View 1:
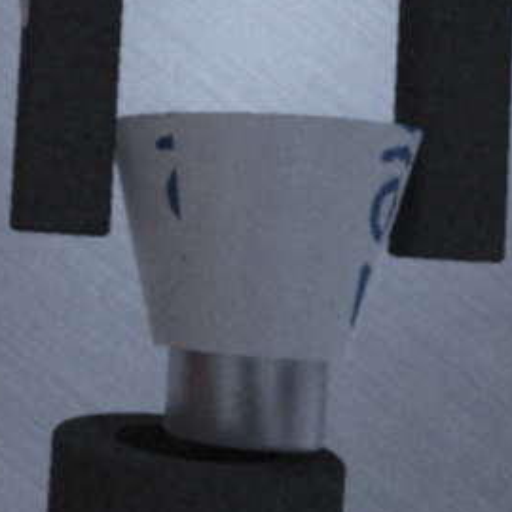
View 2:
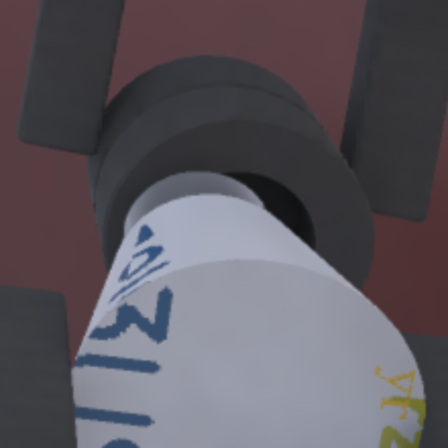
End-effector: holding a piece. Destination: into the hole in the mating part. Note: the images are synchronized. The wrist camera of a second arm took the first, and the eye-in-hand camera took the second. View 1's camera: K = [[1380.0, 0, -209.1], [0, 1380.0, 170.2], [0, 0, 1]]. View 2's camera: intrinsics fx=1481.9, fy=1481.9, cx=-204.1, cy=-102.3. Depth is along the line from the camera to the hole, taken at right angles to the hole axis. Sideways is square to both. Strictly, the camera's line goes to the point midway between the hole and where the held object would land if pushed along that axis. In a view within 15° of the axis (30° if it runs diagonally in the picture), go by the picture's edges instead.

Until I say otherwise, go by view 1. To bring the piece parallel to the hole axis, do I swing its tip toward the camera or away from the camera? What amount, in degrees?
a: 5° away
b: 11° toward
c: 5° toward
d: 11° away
a

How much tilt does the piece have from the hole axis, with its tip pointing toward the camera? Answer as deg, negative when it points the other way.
5
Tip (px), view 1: (243, 439)
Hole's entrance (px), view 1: (195, 443)
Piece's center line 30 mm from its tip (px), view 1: (258, 148)
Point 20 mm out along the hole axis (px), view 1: (209, 250)
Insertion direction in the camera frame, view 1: [-0.06, 1.00, 0.04]
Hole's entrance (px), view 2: (237, 242)
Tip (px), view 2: (196, 234)
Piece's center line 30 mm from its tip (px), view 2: (239, 400)
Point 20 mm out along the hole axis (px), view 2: (274, 330)
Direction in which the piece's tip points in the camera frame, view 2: [0.13, -0.28, 0.95]
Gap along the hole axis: 0.8 mm
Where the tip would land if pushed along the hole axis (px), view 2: (195, 230)
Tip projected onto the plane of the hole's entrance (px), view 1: (242, 447)

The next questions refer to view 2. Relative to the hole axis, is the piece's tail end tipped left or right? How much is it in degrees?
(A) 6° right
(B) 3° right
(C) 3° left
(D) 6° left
C

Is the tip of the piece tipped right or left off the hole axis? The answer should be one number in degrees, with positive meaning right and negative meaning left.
3
